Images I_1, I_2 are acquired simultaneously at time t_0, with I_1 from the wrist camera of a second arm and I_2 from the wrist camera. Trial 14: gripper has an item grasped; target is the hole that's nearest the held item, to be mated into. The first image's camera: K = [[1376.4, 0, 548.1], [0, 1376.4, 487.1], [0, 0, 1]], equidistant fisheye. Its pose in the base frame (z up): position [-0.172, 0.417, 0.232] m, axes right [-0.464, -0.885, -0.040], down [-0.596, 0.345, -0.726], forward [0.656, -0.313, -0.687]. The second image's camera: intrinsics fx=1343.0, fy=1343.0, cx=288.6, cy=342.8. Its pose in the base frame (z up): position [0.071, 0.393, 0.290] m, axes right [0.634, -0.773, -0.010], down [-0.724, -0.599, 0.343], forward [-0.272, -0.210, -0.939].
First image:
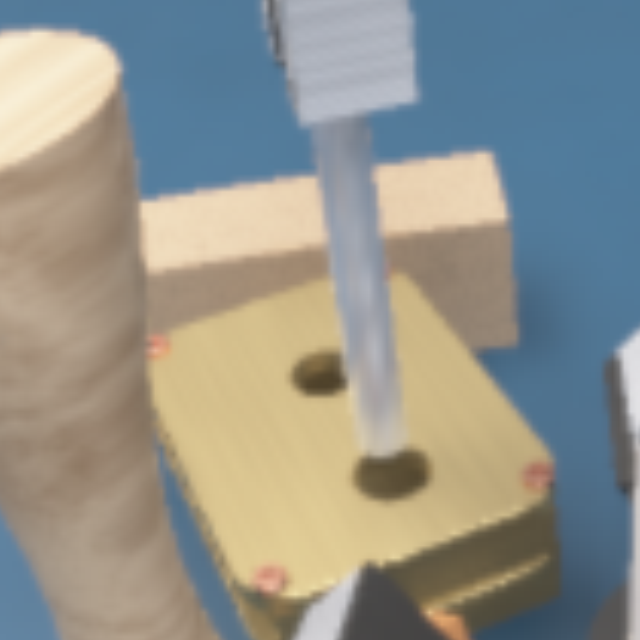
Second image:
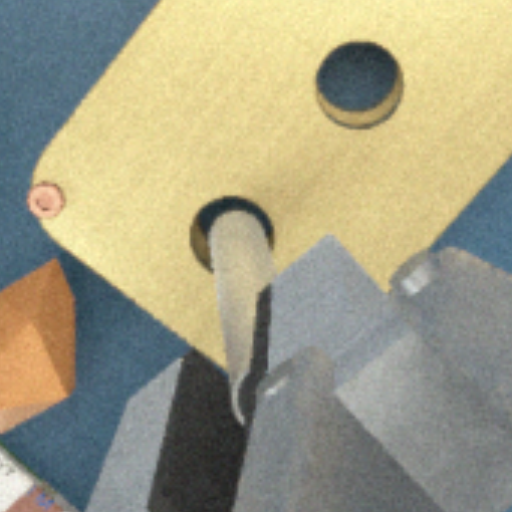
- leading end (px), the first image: (382, 441)
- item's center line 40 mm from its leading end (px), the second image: (250, 298)
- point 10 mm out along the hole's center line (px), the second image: (229, 253)
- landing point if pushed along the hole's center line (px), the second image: (238, 228)
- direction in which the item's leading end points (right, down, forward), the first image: [0.05, 0.80, 0.60]
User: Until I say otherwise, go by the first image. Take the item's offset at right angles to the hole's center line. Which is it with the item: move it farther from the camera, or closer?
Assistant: Move it closer to the camera, 2.0 mm.
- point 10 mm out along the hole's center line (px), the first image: (385, 433)
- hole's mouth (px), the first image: (391, 473)
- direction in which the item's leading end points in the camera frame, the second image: [-0.09, -0.29, 0.95]
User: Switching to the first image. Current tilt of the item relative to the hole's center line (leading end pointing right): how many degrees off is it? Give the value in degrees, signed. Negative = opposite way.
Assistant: -1
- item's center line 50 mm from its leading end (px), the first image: (348, 196)
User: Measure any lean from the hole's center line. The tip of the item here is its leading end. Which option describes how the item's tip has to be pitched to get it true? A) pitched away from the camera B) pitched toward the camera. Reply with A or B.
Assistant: A
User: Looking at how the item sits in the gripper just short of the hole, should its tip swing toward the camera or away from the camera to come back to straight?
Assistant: Its tip should swing 6° away from the camera.
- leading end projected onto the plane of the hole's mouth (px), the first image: (386, 466)
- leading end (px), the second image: (236, 238)
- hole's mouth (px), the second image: (232, 238)
